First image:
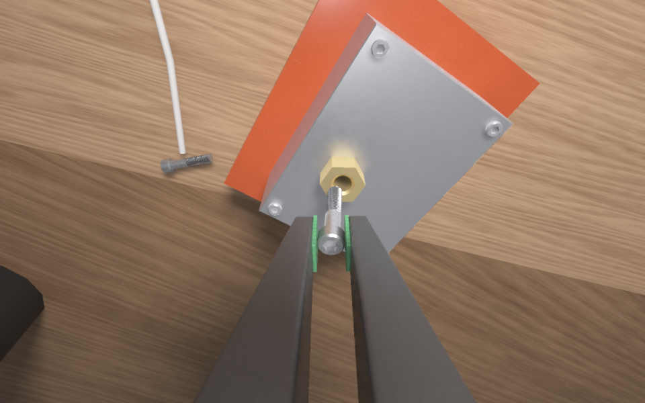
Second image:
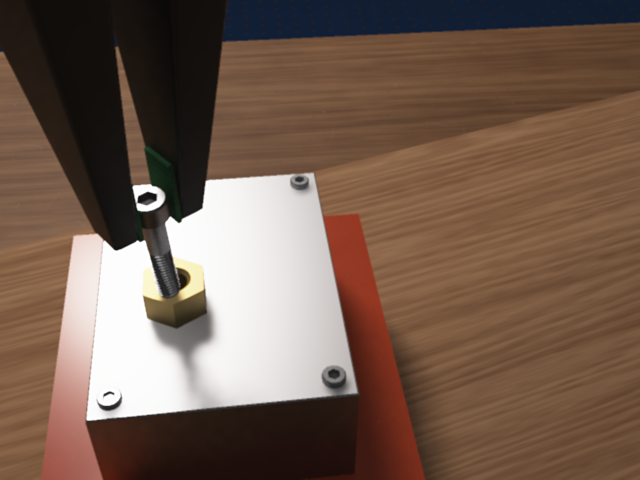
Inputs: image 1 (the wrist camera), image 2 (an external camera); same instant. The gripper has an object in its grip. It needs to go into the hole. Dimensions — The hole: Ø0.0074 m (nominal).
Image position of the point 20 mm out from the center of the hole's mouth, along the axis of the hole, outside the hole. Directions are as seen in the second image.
[163, 222]
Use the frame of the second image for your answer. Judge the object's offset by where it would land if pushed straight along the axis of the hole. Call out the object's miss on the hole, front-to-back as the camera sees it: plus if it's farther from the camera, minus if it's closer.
-4 mm
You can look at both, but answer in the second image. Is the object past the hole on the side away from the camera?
No
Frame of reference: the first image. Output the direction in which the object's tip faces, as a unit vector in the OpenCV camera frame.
[0.07, -0.58, 0.81]
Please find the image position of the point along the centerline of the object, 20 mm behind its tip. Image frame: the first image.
[332, 222]
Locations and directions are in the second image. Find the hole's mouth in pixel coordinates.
[172, 279]
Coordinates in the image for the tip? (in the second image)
[169, 290]
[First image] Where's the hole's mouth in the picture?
[342, 185]
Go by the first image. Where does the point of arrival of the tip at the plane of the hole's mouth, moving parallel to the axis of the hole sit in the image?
[335, 191]
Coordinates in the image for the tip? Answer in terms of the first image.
[335, 191]
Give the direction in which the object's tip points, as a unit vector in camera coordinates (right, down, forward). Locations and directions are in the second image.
[0.03, 0.70, 0.71]
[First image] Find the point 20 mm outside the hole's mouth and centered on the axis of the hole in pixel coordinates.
[344, 214]
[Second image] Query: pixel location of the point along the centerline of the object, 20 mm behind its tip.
[156, 235]
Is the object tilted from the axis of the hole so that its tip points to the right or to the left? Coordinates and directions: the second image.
Right
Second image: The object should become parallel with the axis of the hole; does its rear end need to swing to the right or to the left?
Right
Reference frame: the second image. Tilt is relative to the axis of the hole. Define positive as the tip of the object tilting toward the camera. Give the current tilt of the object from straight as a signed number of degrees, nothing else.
-3
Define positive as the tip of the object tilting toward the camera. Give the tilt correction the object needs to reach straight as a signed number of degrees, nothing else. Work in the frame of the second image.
3
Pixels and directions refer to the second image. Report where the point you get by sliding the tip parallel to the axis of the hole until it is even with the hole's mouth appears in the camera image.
[169, 291]
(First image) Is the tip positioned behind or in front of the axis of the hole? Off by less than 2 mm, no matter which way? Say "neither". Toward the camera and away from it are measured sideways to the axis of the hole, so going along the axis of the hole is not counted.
Behind
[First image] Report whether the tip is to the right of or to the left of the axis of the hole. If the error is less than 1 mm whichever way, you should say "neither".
Left
